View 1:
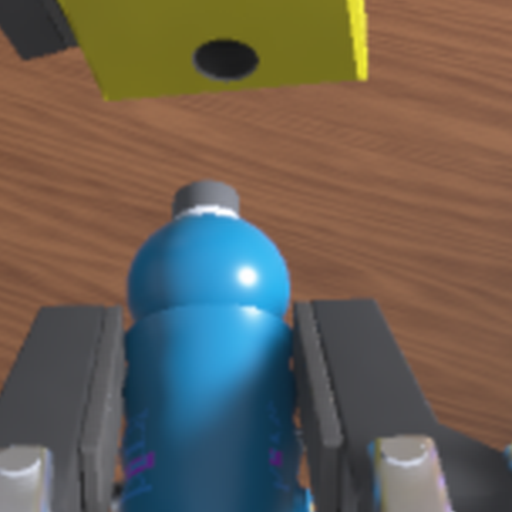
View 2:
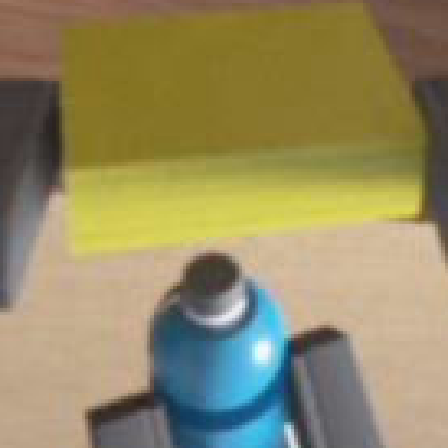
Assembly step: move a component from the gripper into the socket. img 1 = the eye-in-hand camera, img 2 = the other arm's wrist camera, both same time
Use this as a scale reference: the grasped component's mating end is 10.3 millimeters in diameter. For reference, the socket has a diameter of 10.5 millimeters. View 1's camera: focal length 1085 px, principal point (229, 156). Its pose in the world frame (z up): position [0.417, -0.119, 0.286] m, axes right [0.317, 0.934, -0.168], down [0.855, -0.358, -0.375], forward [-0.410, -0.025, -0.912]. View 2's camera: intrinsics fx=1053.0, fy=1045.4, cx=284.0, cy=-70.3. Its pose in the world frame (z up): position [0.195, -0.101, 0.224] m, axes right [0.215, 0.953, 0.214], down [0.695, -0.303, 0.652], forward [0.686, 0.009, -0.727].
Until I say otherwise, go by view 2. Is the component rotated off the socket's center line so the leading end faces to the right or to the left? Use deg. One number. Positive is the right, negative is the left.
-4
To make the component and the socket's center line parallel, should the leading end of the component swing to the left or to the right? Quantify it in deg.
Right, 4°
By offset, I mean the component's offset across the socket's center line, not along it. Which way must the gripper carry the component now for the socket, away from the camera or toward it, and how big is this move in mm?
Away from the camera, 2.2 mm.
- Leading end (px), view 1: (205, 198)
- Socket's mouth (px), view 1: (225, 60)
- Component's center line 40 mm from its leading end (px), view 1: (210, 450)
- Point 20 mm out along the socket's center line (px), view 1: (220, 157)
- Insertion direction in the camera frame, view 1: [0.04, -0.82, 0.57]
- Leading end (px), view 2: (211, 274)
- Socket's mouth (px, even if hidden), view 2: (224, 131)
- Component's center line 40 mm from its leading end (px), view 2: (220, 424)
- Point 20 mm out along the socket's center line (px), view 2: (220, 225)
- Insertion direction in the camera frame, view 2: [0.06, -0.88, -0.48]
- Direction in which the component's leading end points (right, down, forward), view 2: [-0.01, -0.87, -0.50]
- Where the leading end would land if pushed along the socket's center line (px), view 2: (216, 140)
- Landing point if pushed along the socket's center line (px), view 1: (214, 54)
